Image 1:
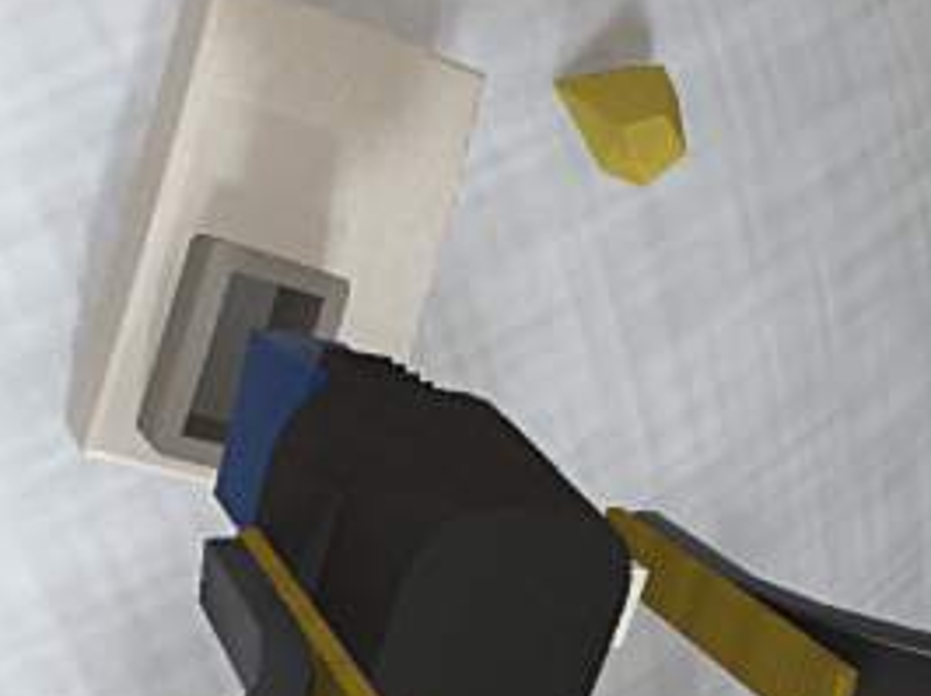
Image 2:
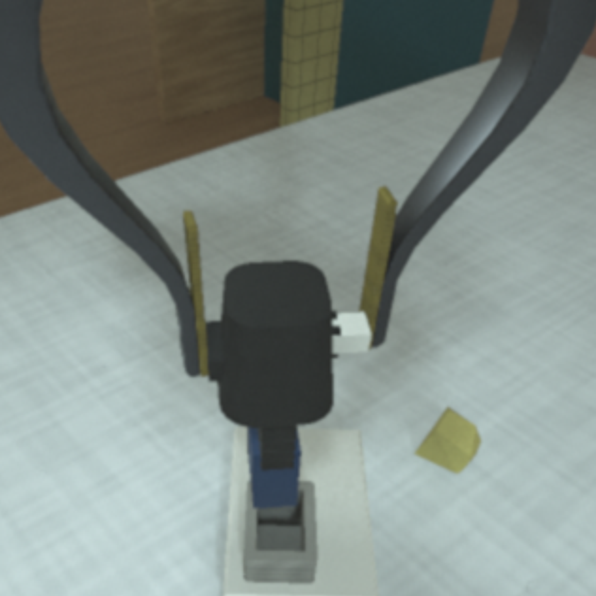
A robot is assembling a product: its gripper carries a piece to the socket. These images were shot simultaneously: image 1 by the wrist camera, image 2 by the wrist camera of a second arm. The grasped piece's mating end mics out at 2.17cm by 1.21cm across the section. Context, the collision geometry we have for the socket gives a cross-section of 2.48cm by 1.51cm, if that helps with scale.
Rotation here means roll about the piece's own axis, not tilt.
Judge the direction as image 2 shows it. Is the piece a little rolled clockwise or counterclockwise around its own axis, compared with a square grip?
clockwise
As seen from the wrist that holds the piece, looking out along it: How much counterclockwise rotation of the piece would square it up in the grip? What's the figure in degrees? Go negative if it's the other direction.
8.8
